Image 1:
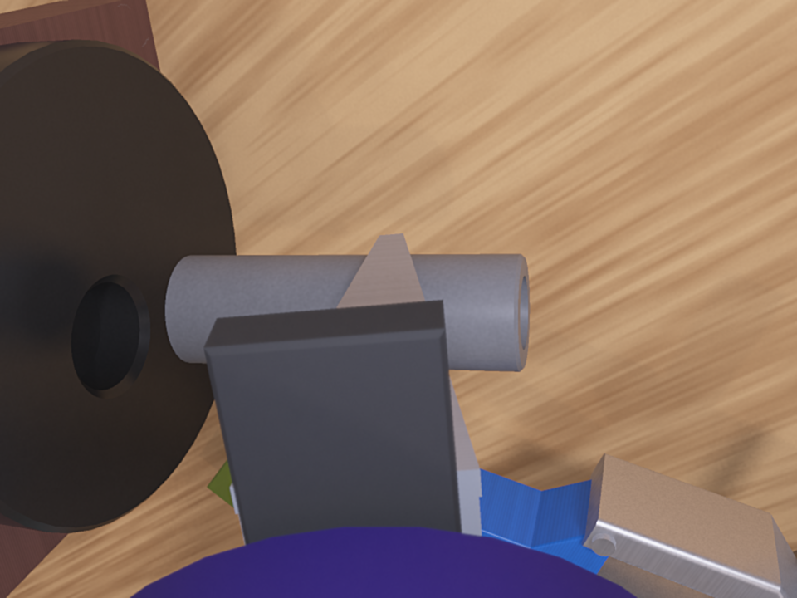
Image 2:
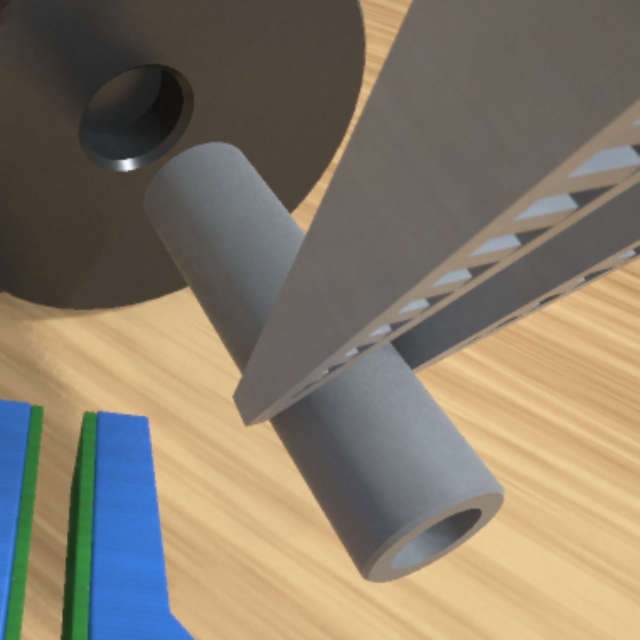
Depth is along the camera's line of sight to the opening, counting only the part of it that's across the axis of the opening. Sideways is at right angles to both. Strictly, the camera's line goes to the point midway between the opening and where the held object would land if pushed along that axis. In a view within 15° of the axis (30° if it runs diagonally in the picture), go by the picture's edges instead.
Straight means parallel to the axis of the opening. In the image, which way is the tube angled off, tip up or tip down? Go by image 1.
Tip down

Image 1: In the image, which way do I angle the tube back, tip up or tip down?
Tip up

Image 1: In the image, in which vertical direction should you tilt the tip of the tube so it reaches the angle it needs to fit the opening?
Up

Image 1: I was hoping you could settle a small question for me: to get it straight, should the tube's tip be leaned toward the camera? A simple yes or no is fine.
No

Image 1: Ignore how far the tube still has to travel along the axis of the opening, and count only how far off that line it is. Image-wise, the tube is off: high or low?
High

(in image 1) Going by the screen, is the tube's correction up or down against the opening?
The correction is down on the screen.

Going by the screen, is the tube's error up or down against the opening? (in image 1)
The error is up on the screen.

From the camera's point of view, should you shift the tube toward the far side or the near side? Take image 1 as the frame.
The near side

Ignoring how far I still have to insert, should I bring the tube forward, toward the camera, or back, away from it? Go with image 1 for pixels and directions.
I should bring it forward.
